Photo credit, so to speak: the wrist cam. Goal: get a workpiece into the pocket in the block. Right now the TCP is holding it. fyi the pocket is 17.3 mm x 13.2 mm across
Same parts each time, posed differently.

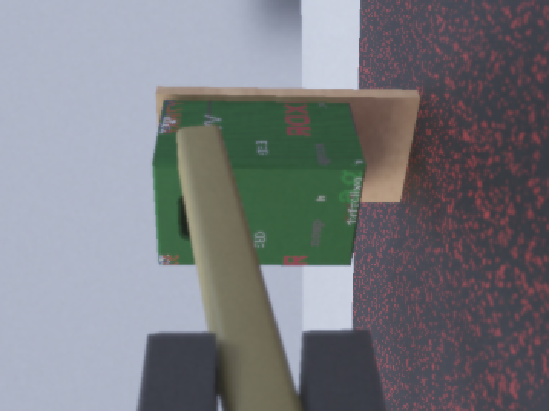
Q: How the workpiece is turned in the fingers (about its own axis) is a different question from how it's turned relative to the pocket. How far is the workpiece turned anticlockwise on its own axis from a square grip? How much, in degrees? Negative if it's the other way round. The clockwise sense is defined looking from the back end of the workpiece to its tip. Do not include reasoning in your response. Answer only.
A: -1

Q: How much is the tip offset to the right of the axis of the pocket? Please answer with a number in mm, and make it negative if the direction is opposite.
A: -2

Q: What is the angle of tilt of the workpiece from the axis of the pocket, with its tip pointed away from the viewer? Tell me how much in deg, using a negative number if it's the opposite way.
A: 2

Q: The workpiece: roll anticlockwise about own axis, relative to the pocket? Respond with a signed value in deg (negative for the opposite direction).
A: 1

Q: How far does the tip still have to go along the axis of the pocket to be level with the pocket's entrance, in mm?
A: 3 mm

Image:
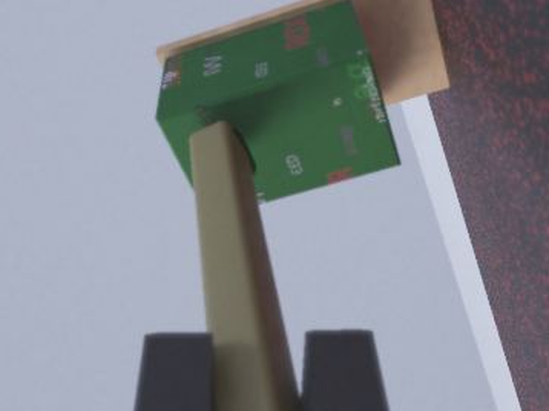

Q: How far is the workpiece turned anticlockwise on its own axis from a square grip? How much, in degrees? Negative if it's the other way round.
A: 26

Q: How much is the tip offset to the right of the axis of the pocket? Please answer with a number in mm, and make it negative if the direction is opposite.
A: -3

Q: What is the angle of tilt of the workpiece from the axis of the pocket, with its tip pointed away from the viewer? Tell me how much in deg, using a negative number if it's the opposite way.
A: 2

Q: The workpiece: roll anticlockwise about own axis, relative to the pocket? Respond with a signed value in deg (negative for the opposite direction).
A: 6

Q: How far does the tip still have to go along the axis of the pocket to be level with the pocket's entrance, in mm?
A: 5 mm

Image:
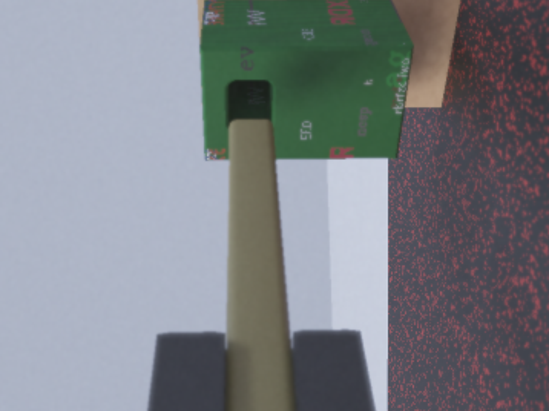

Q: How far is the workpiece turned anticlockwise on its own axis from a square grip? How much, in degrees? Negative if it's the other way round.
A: 0

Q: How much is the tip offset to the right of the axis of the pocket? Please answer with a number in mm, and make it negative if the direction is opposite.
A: 0

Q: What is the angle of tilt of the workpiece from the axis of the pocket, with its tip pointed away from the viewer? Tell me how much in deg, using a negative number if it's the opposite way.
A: 0

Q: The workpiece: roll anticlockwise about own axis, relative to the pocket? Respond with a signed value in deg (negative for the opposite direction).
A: 0

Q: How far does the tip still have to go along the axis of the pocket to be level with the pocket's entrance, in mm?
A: 18 mm

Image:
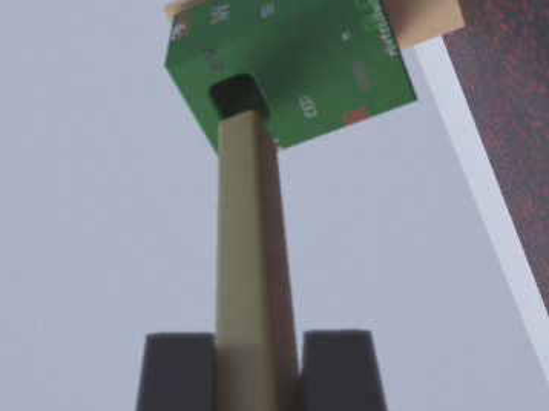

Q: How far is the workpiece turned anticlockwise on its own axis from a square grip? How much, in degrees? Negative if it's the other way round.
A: 24

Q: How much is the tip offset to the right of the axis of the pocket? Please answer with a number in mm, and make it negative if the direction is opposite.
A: 2

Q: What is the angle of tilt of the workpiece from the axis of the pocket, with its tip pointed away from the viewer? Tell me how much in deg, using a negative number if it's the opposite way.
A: -2

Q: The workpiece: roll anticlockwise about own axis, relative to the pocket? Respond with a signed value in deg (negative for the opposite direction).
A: 0

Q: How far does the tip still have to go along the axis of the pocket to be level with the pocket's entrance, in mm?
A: 11 mm

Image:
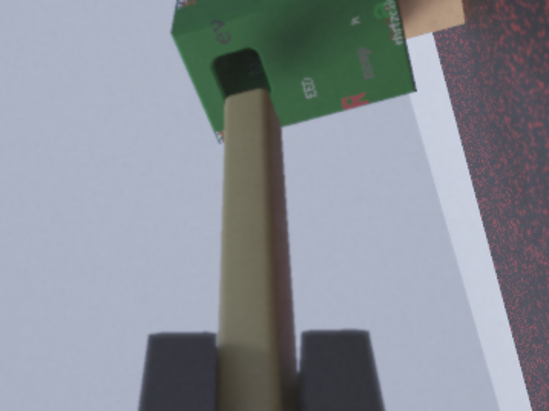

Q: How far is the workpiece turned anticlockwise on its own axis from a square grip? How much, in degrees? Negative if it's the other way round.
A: 18

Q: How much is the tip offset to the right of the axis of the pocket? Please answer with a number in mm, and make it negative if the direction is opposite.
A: 3

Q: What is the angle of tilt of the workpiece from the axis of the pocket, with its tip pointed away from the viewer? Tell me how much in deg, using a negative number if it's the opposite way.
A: -7

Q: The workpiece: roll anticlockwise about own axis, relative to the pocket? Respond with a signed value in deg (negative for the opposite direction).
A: 0

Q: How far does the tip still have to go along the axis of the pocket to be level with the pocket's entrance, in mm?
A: 15 mm

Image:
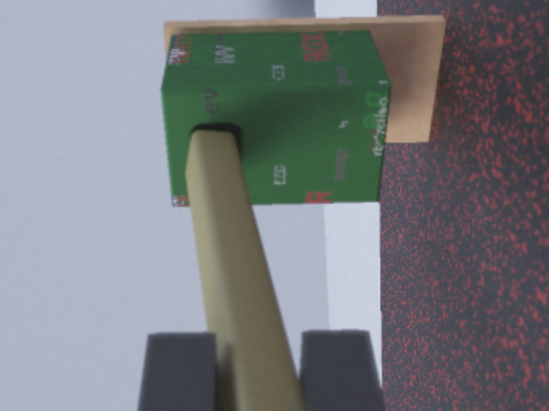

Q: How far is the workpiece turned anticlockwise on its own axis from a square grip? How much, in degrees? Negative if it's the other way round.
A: -11

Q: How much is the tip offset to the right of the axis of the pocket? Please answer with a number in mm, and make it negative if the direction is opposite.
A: -2

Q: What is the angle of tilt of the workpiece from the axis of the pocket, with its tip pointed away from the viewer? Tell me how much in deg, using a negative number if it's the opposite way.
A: 3

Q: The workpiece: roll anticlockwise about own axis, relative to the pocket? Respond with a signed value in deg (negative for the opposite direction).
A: -12

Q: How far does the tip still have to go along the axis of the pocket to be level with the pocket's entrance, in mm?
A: 2 mm

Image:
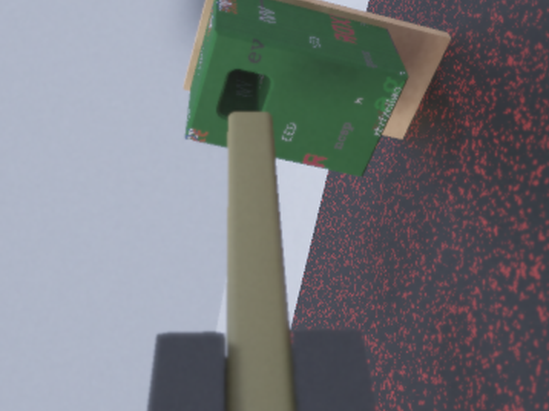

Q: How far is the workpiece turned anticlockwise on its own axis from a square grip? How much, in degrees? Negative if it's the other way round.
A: -1

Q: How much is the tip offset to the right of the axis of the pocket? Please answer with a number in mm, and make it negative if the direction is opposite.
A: 1

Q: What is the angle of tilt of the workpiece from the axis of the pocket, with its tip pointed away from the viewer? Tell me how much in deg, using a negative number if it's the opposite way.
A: -2

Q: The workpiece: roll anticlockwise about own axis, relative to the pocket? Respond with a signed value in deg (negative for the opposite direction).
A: 15

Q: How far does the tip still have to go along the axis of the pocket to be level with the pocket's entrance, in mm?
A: 25 mm

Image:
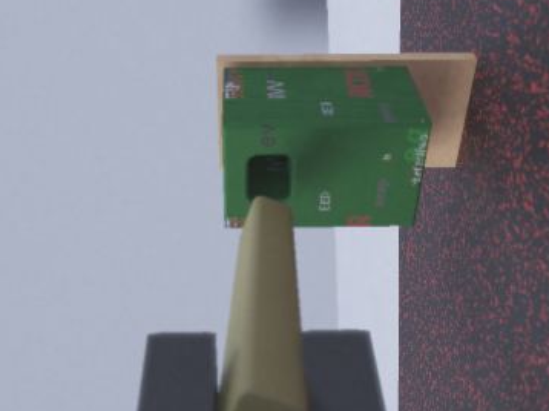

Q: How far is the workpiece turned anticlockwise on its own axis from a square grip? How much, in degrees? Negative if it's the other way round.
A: -20

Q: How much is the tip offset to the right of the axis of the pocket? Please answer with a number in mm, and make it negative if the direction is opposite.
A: -2

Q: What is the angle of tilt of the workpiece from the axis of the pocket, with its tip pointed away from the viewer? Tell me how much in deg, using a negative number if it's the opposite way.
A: 22

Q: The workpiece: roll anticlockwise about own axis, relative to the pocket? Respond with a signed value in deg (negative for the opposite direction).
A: -20

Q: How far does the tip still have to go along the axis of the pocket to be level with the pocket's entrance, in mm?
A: 14 mm
